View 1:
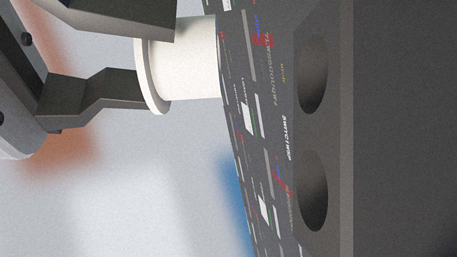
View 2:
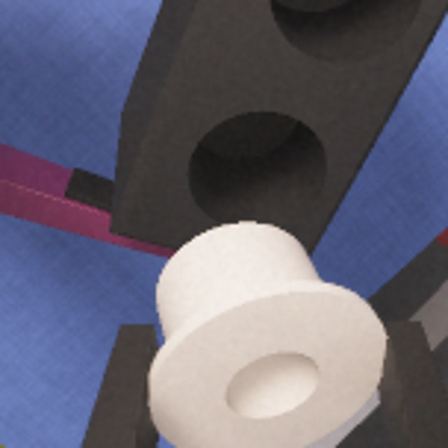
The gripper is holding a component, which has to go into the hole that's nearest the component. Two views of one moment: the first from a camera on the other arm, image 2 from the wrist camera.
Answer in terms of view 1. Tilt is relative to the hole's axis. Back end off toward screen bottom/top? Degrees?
Toward screen bottom, 6°
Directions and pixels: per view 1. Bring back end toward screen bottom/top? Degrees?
Toward screen top, 6°
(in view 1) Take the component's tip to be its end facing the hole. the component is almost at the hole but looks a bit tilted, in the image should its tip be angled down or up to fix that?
its tip should be angled down.
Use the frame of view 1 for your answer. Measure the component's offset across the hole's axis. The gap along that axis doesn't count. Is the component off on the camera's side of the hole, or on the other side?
the camera's side
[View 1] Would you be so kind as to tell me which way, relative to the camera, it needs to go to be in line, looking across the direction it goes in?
Away from the camera
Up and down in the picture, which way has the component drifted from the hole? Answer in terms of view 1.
Up
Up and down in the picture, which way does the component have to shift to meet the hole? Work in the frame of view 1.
Down
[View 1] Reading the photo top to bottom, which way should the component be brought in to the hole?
Toward the bottom
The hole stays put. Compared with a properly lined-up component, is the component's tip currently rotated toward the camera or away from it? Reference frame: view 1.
The tip is rotated 7° toward the camera.
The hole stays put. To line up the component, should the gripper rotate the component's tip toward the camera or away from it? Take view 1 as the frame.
Rotate the tip 7° away from the camera.
